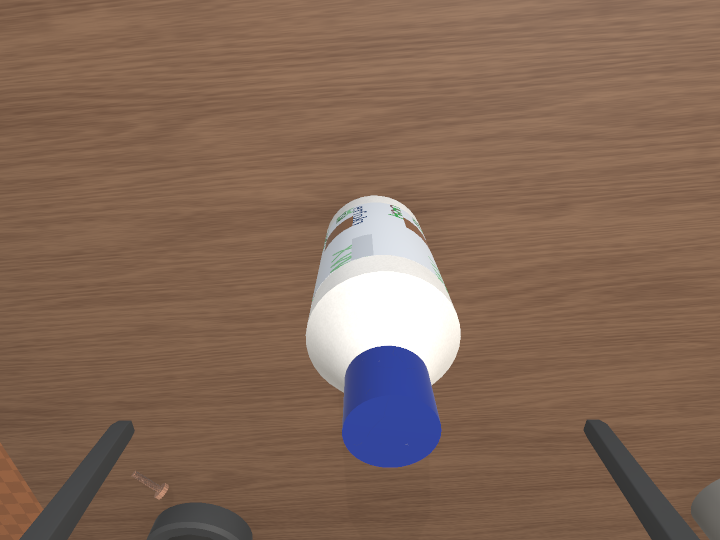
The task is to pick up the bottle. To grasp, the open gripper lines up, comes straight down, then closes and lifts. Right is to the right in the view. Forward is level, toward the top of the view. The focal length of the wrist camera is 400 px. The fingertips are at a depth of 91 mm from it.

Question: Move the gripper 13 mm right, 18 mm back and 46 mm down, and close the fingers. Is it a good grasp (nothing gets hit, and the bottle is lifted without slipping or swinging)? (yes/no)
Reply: yes

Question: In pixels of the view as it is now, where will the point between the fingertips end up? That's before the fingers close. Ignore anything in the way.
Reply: [396, 360]
